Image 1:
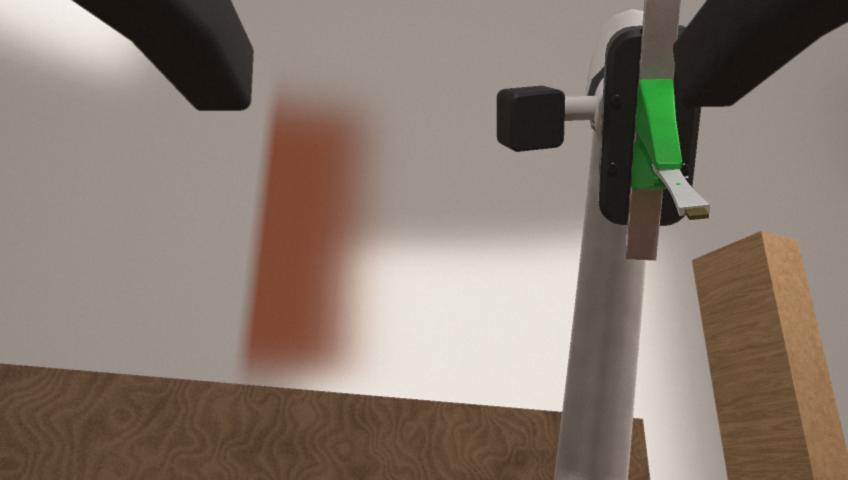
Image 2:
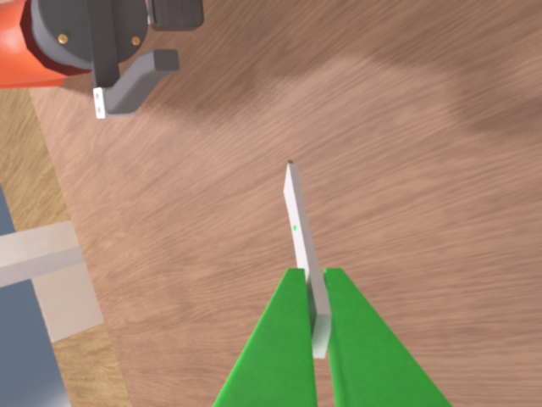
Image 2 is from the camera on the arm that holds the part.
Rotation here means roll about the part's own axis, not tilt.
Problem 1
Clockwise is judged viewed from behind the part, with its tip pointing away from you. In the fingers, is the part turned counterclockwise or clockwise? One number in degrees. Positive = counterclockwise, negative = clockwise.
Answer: -7.7

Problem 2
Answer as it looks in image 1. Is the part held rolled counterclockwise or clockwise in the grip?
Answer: Counterclockwise
